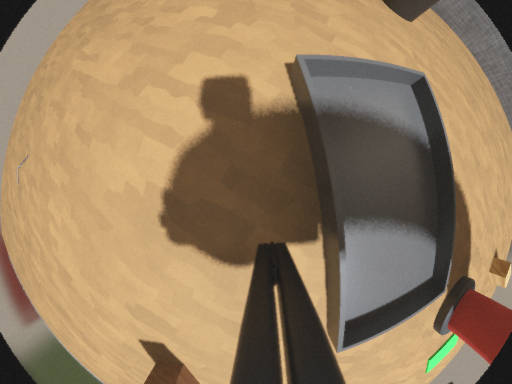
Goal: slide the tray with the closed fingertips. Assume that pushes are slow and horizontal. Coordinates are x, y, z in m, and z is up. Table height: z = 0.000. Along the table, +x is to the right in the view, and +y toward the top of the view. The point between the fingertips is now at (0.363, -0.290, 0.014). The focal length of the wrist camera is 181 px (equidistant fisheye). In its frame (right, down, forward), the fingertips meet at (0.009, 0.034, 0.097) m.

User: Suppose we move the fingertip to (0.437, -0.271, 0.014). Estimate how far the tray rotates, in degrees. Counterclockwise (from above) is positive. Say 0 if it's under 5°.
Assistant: 0

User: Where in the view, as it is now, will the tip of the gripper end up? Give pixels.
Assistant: (384, 215)

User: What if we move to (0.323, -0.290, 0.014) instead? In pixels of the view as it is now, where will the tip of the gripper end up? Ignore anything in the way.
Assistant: (201, 251)

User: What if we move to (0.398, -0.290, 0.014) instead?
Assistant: (330, 250)
